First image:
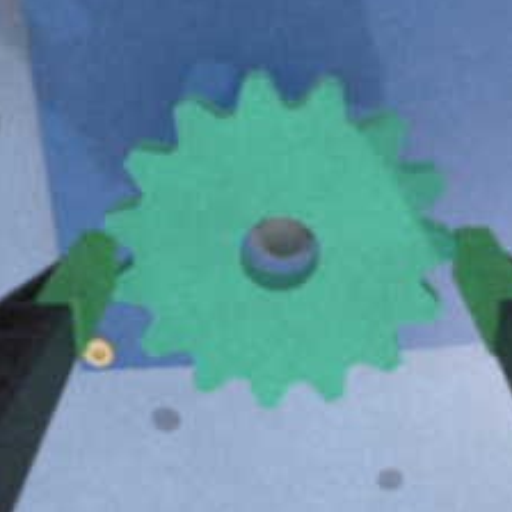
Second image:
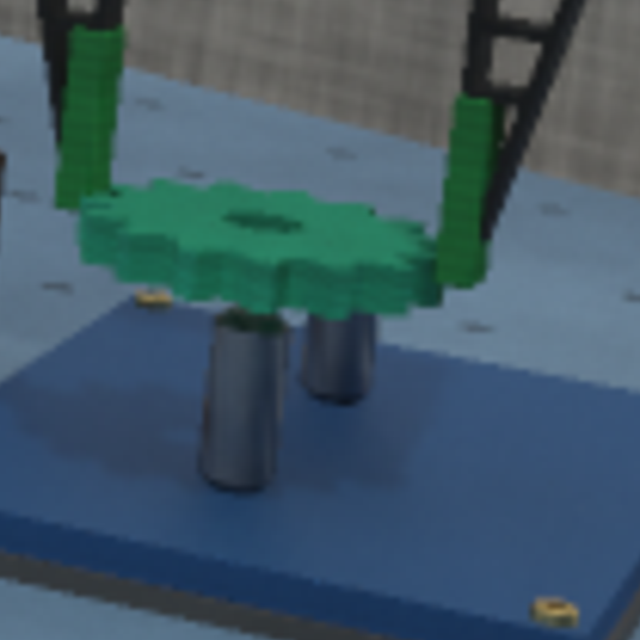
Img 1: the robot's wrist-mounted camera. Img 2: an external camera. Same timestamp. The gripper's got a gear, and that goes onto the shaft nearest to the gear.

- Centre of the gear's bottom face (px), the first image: [279, 238]
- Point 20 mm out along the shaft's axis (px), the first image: [283, 277]
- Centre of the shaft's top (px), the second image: [254, 311]

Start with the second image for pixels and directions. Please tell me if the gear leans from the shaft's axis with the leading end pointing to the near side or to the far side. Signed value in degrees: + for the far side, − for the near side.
0

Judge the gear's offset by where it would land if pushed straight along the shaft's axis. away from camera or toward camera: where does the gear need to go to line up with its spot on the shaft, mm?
toward camera, 2 mm
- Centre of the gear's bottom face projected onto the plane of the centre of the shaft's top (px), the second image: [254, 309]
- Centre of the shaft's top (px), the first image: [282, 235]
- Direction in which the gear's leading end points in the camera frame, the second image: [-0.09, 0.99, 0.12]
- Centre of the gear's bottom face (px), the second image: [258, 271]
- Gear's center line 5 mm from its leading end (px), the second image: [262, 240]
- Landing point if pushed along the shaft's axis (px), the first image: [279, 226]
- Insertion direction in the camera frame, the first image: [-0.01, -0.29, 0.96]
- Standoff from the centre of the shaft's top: 6 mm
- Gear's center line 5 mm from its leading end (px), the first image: [279, 248]

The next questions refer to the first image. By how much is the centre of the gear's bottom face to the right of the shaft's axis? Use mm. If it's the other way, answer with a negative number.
-1

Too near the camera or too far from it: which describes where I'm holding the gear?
Too near the camera.
